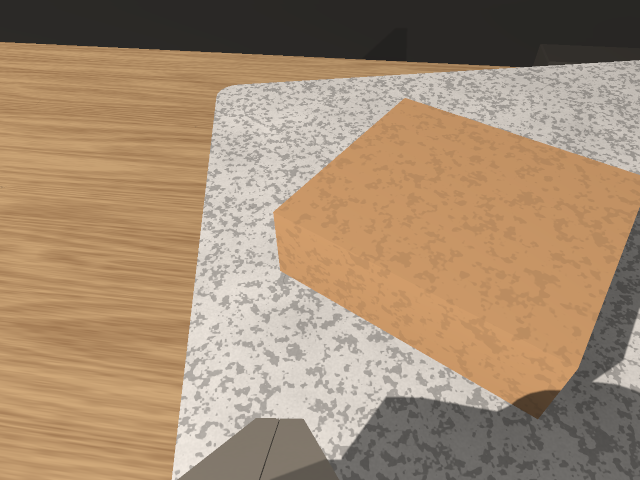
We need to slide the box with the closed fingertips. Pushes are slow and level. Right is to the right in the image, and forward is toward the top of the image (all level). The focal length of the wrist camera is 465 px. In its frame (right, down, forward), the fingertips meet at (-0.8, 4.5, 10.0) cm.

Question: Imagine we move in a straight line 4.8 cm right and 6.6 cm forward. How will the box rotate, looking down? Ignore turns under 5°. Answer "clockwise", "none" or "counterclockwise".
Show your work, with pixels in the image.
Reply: The push goes from (280, 448) to (447, 229).
In the image, it goes mostly up.
The center of mass is at (458, 226). Projected to the push's height, it's at (464, 205).
The push's line passes through the center of mass.
Pushing up, through the center of mass, slides it with almost no turn.
Answer: none

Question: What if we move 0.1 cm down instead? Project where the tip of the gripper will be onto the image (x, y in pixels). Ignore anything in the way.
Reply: (281, 451)

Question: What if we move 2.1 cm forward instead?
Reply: (285, 361)

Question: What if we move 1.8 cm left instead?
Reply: (197, 449)
